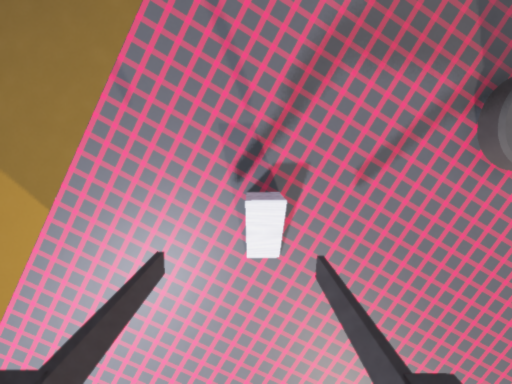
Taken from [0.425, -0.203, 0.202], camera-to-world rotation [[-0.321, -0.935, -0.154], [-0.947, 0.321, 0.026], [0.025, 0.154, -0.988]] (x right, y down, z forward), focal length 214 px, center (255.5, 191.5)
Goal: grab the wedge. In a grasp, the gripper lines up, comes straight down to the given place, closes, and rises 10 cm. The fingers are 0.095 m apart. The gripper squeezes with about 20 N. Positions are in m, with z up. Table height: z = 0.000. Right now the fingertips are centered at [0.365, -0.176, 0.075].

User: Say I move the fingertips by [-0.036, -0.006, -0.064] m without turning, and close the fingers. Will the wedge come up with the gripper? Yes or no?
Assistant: No

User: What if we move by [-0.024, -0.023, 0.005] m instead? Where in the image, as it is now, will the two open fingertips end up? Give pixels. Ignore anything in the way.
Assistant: [211, 288] and [363, 291]

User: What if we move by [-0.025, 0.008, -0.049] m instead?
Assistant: [190, 263] and [298, 266]

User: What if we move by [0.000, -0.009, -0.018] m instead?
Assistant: [186, 245] and [319, 249]

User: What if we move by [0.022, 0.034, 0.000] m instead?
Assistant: [99, 247] and [254, 251]

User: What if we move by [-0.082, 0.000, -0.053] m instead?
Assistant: [221, 313] and [323, 315]

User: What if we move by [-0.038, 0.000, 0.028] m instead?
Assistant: [171, 351] and [351, 353]
